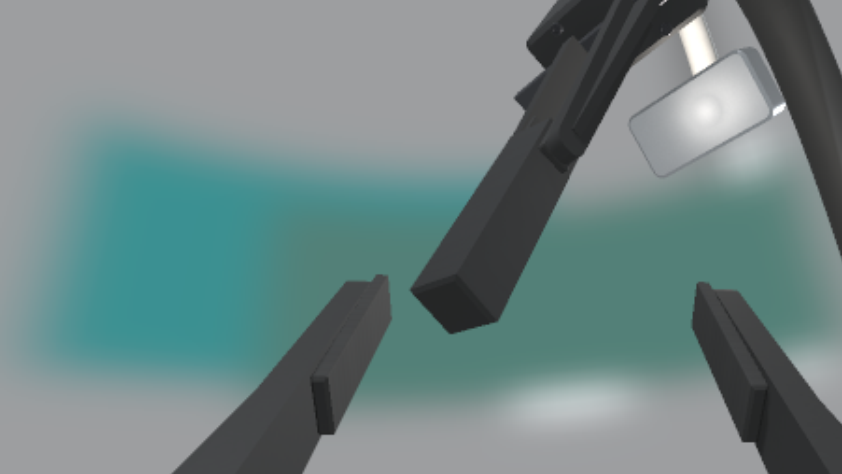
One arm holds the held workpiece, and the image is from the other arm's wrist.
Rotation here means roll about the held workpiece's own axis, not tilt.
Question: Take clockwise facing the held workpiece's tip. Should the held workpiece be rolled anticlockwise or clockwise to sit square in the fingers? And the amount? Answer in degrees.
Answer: 10° anticlockwise
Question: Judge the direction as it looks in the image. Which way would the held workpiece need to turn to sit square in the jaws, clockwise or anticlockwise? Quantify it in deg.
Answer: 10° anticlockwise
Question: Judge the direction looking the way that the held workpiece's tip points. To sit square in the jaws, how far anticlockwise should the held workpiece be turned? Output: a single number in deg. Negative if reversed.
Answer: -10
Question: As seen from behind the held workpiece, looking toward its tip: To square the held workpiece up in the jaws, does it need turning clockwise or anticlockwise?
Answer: Clockwise
